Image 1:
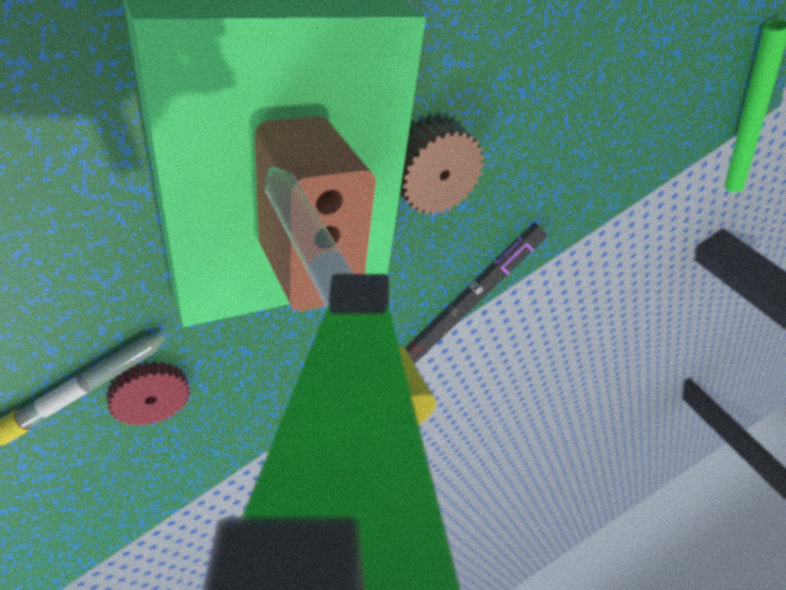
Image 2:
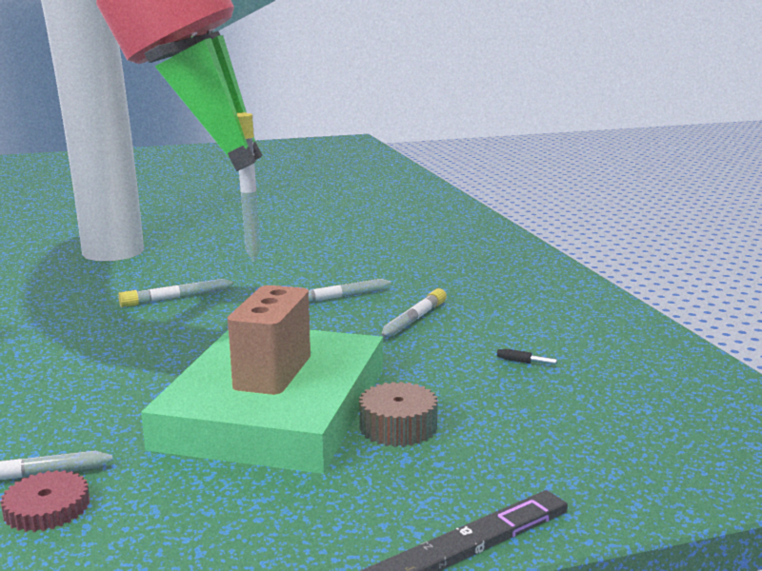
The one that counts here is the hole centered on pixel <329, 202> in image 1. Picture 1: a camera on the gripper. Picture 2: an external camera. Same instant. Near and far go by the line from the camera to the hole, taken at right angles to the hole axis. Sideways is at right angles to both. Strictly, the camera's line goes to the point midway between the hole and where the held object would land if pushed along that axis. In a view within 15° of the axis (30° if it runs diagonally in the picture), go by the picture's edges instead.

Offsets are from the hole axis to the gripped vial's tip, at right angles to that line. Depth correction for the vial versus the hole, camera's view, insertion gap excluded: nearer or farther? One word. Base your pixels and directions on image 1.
farther
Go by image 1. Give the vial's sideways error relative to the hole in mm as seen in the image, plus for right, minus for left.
-9.8 mm
